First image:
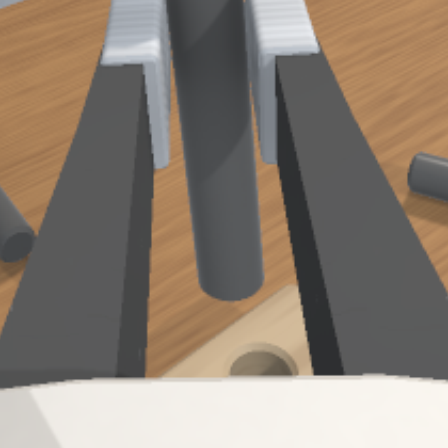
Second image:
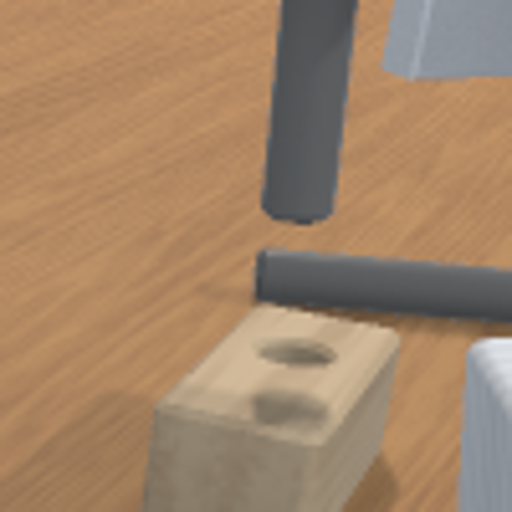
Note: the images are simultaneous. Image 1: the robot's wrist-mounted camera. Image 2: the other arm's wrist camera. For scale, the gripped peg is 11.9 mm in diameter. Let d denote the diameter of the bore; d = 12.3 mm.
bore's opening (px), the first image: (260, 372)
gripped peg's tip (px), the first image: (231, 282)
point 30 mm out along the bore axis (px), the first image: (254, 255)
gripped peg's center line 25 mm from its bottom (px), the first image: (220, 166)
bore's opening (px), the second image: (294, 351)
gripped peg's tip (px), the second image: (296, 217)
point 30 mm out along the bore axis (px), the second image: (322, 180)
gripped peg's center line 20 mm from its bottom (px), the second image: (309, 94)
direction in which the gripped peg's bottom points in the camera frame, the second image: [-0.01, 0.92, 0.39]
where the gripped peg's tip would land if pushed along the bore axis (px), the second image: (275, 355)
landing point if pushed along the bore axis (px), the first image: (238, 375)
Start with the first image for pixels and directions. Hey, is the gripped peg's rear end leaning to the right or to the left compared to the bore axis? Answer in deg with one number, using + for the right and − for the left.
-1
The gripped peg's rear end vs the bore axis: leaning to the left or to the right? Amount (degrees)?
1 deg left
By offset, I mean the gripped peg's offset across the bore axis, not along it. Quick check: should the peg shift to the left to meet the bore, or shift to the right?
It should shift to the right.
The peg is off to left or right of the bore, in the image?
Left
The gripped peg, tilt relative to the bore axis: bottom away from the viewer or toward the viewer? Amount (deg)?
3 deg toward
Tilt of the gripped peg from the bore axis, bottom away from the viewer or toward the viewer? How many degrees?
3 deg toward
